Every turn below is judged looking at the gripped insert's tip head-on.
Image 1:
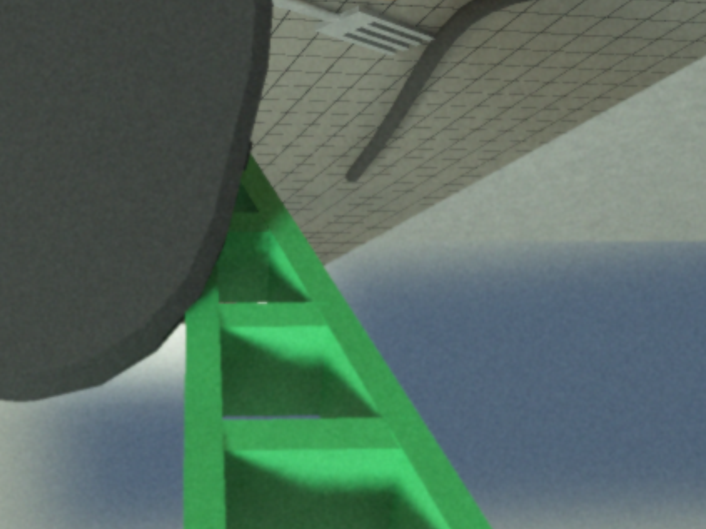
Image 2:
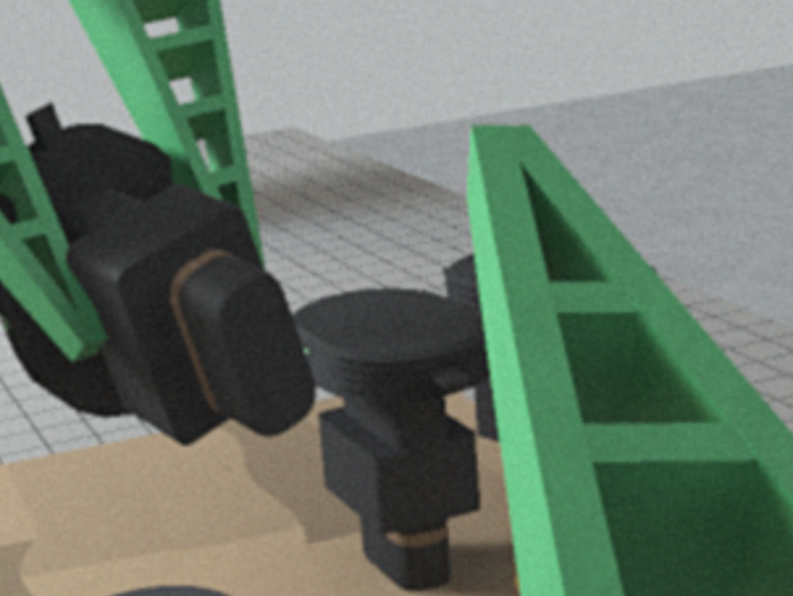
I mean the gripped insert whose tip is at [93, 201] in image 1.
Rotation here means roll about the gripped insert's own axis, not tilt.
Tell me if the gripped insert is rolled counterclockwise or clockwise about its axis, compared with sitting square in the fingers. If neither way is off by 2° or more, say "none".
counterclockwise
